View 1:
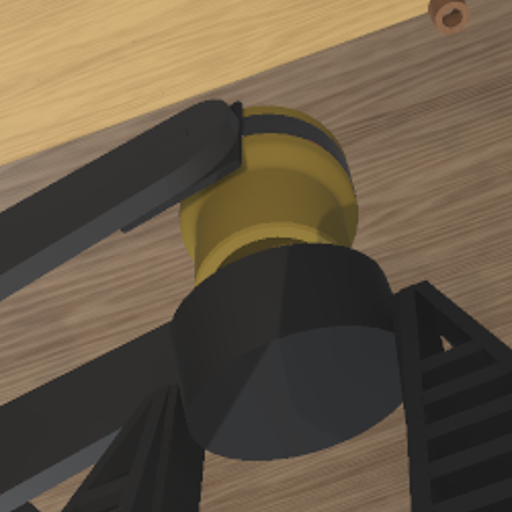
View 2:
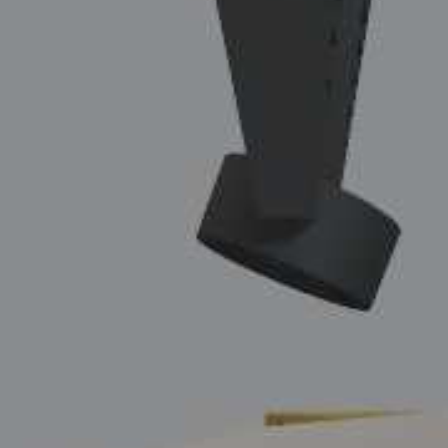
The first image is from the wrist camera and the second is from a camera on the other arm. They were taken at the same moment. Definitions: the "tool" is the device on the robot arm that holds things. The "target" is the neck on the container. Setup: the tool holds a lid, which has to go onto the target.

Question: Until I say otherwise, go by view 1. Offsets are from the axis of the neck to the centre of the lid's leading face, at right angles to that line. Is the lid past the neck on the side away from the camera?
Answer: No

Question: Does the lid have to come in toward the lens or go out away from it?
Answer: out

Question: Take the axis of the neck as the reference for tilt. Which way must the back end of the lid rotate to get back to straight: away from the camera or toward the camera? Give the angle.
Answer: Toward the camera, 19°

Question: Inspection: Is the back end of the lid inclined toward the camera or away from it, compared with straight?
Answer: The back end is inclined 19° away from the camera.

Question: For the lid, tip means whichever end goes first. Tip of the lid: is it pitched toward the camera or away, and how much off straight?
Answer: Toward, 19°

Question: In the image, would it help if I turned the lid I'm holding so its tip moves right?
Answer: Yes

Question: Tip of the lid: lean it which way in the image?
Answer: Right

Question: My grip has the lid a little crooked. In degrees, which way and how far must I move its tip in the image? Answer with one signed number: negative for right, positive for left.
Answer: -9°
